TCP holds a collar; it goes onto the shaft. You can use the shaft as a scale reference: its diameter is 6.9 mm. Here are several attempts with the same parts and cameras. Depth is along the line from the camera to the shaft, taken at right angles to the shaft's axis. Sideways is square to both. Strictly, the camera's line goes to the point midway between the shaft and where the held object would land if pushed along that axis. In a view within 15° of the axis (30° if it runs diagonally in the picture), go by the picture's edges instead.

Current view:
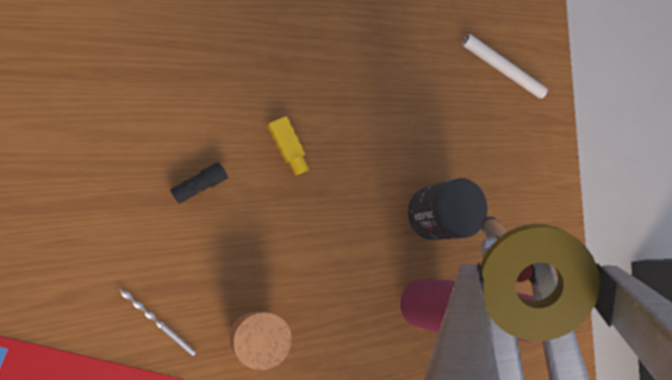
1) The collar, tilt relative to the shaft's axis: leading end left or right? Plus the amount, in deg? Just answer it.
0 deg
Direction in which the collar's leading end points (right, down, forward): [0.06, -0.21, 0.97]

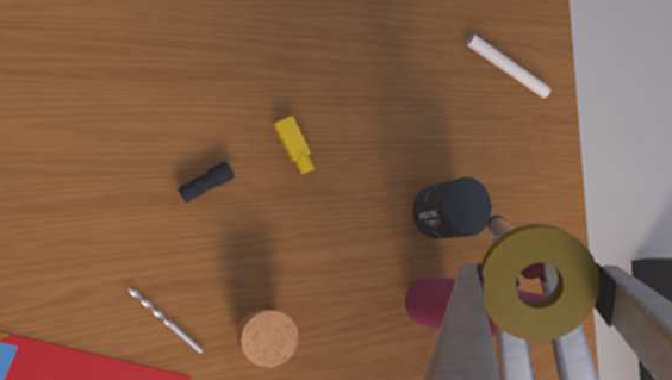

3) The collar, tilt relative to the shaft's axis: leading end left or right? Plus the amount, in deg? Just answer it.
0 deg
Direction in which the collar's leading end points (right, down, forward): [0.06, -0.21, 0.97]

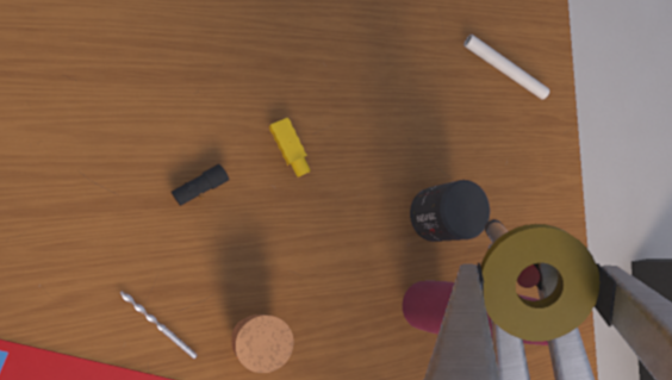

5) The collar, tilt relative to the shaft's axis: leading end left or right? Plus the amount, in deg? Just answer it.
0 deg
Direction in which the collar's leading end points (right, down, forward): [0.06, -0.22, 0.97]

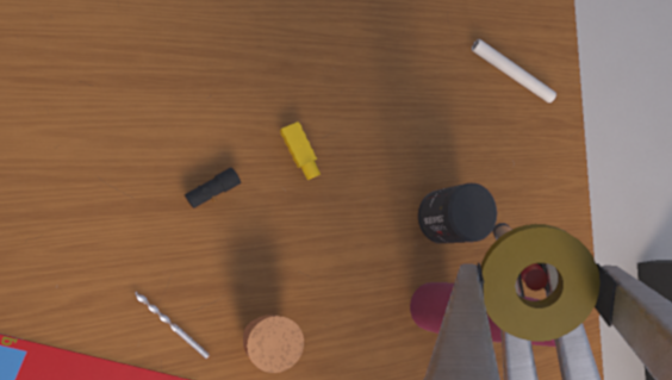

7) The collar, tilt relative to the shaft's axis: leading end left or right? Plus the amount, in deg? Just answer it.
0 deg
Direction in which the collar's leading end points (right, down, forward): [0.07, -0.21, 0.97]

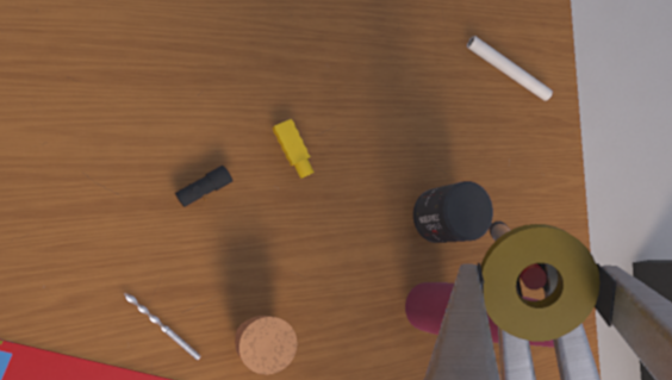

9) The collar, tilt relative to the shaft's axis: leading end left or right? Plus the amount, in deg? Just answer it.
0 deg
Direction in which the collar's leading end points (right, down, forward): [0.06, -0.21, 0.97]

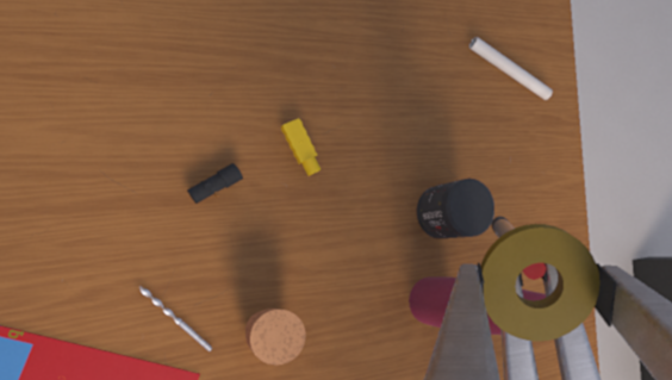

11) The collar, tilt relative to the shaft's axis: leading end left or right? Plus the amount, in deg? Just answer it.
0 deg
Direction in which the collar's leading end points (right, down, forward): [0.07, -0.22, 0.97]

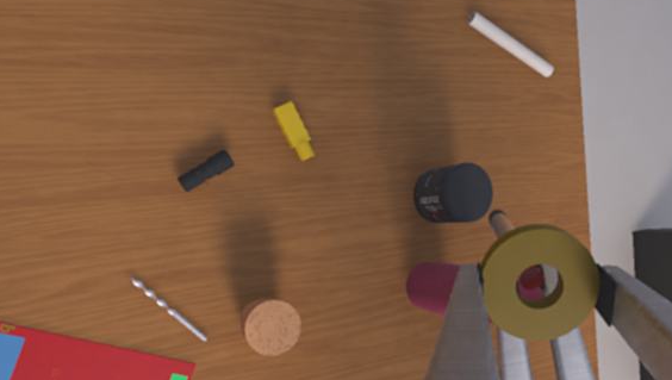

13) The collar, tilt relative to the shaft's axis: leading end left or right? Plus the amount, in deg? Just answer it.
0 deg
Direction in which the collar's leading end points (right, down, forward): [0.06, -0.27, 0.96]
